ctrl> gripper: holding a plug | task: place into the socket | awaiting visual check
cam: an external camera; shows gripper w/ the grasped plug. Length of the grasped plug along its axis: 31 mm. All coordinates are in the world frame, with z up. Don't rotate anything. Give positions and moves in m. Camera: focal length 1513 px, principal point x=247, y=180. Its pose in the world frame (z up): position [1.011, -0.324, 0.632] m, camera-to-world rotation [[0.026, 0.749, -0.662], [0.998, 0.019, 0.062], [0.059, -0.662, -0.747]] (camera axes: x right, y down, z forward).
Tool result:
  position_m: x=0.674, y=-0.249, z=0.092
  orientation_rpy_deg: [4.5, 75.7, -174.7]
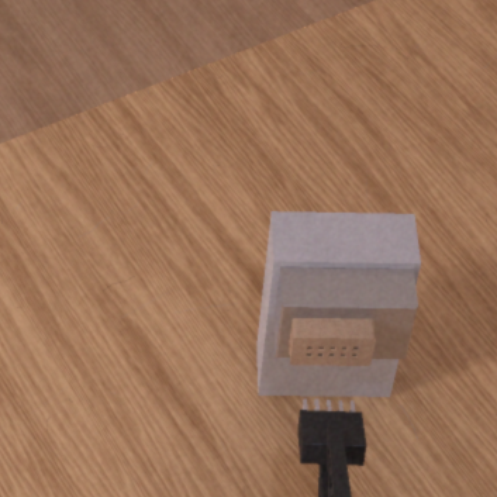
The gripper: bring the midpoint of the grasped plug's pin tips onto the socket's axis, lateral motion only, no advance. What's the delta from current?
x=0.000, y=0.004, z=0.000
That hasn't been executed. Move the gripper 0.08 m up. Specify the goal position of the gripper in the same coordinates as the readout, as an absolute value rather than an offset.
x=0.674, y=-0.249, z=0.172
